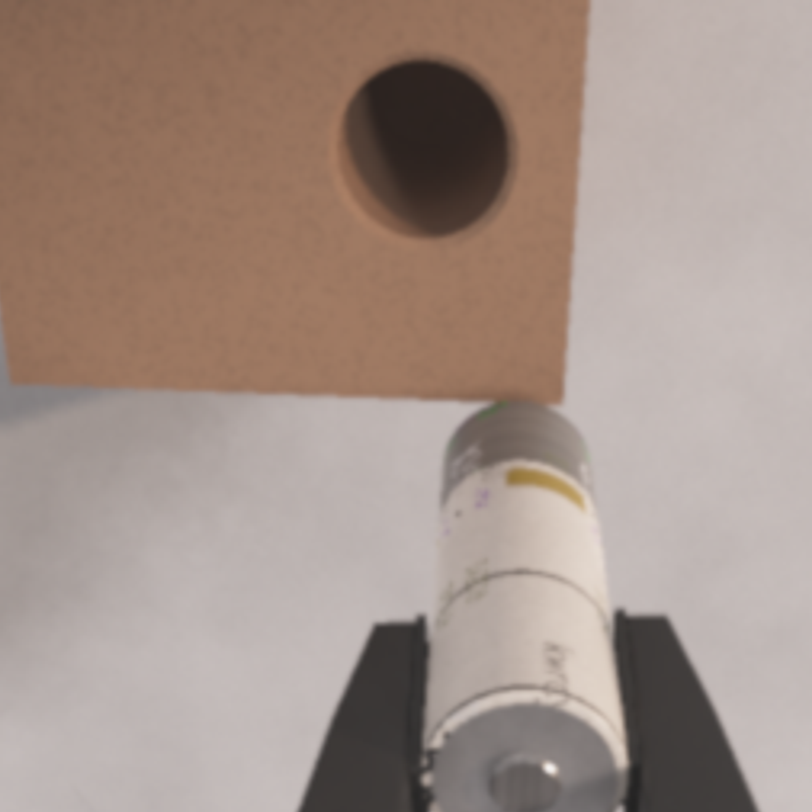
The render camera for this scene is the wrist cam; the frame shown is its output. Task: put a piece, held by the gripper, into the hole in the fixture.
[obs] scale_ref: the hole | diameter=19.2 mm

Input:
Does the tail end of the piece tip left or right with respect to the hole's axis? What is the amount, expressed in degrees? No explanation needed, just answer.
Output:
0°

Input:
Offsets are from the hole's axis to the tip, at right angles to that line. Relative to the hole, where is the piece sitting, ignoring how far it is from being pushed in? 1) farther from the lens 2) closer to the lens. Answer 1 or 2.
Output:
1

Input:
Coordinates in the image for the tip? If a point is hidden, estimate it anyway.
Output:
(516, 469)

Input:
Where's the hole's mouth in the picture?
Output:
(423, 154)

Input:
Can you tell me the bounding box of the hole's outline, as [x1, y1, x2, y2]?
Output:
[337, 61, 509, 241]

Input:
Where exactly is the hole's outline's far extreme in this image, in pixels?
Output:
(422, 241)

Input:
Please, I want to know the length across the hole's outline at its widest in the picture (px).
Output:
181 px

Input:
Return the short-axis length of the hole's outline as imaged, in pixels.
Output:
171 px

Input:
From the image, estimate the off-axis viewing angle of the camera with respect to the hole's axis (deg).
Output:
14°

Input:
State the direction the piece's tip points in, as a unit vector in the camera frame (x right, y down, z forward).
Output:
[-0.01, -0.57, 0.82]

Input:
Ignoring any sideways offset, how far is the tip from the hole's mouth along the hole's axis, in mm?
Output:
Unclear from nearly end-on: probably 0 to 14 mm. A side view would settle it.

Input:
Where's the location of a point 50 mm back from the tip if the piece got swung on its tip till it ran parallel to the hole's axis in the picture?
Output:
(522, 689)

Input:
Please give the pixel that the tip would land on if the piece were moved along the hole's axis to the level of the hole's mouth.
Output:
(516, 460)
